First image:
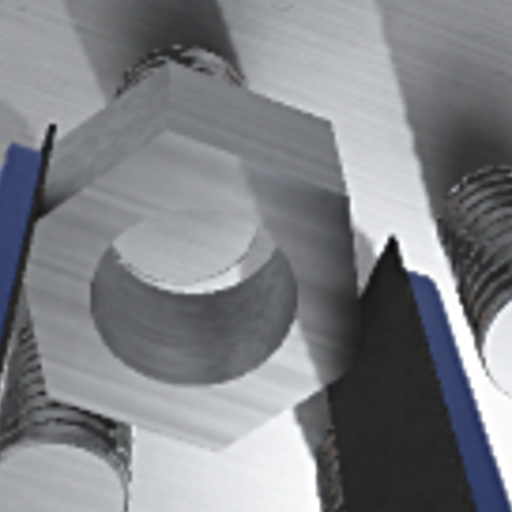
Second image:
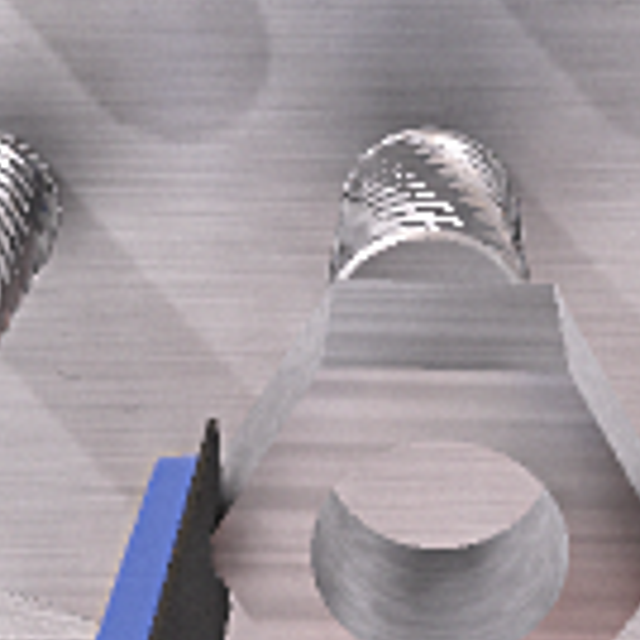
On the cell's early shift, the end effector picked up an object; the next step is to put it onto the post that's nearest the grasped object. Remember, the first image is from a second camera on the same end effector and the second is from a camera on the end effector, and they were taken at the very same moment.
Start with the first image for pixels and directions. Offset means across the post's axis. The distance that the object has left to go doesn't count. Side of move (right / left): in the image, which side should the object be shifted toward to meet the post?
Left
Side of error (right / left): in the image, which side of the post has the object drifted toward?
Right
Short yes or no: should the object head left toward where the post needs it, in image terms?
Yes
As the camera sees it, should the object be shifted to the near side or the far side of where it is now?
the far side
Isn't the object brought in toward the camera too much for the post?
Yes
